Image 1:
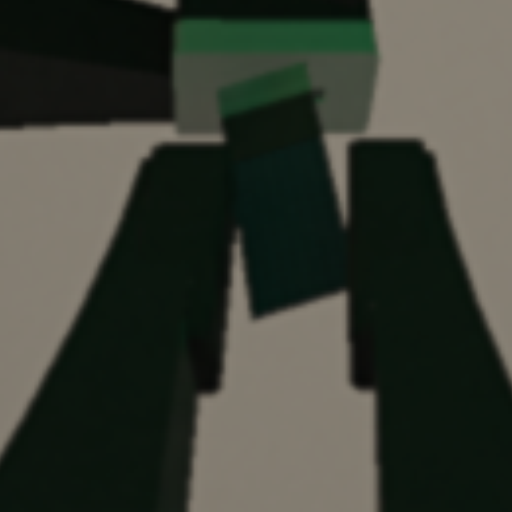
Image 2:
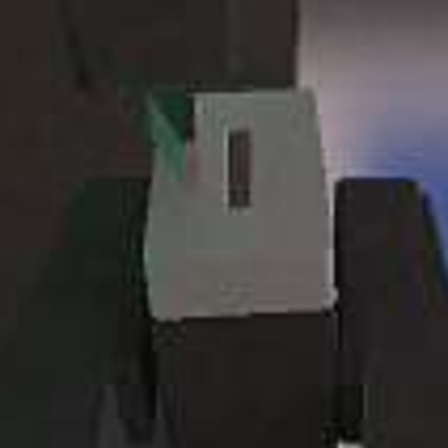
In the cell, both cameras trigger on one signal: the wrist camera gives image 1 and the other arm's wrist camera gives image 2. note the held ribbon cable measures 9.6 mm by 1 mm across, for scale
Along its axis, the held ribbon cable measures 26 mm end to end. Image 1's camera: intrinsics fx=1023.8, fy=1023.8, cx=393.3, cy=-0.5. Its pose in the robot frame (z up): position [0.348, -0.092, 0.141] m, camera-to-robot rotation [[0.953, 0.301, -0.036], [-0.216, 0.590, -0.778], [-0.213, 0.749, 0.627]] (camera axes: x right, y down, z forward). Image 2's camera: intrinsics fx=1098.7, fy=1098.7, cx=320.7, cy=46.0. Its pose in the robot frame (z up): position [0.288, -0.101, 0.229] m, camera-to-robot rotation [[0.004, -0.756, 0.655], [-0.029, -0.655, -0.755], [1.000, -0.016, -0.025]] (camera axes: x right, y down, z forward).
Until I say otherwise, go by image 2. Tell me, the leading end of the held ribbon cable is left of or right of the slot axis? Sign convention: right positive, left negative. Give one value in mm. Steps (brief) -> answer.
Tip at (174, 163), slot at (238, 165)
Gap along the axis ≈ 1.7 mm
Pushed straight in, it lands at (176, 182)
Its miss has a component of 63.3 px left
Scale that way ≈ 13.61 px/mm
Offset = 63.3 / 13.61 = 4.7 mm
Answer: -4.7

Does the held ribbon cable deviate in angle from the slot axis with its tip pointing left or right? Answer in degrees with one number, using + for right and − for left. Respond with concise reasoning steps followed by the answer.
Tip at (174, 163)
10 mm back along its center line: (164, 35)
If it were straight, that would be at (162, 41)
The difference has a component of 1.1 px right
At about 14.74 px/mm, that's 1.1 / 14.74 = 0.1 mm
Its rear end leans asin(0.1 / 10) = 1° that way, so its tip points left
Answer: -1

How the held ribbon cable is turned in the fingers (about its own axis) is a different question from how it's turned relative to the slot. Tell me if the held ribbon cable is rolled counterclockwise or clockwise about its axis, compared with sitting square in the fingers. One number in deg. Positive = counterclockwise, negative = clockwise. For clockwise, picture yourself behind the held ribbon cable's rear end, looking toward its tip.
+12

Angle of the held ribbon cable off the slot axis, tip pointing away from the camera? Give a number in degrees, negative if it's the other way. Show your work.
If it were straight, the held ribbon cable would be seen about 56° from end-on
It's seen about 62° from end-on
Its rear end leans 62 - 56 = 6° away from the camera, so its tip points toward the camera
Answer: -6

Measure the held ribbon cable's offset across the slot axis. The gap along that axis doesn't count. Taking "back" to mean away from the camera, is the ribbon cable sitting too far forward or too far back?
too far forward

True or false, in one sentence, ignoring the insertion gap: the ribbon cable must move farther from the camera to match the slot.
True, it must move farther from the camera.

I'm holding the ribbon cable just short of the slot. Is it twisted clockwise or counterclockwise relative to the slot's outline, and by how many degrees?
Counterclockwise, 19 degrees.
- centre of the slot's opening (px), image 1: (275, 96)
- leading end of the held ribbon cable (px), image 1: (262, 77)
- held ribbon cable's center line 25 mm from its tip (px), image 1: (302, 287)
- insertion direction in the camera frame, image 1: [-0.13, -0.66, 0.74]
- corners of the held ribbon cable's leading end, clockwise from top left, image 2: (151, 136), (163, 134), (200, 192), (186, 195)
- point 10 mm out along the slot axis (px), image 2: (231, 47)
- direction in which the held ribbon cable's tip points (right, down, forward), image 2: [0.02, 0.92, 0.39]
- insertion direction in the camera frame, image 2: [0.02, 0.88, 0.48]
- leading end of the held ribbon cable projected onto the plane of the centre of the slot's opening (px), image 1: (261, 66)

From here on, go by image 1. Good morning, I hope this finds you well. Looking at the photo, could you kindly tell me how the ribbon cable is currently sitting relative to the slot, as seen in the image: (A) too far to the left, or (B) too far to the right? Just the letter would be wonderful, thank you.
A

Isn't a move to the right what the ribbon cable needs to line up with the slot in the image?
Yes

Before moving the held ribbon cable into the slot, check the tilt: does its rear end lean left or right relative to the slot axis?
right

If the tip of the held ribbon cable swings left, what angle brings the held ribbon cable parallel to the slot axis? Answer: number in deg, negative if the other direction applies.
-6
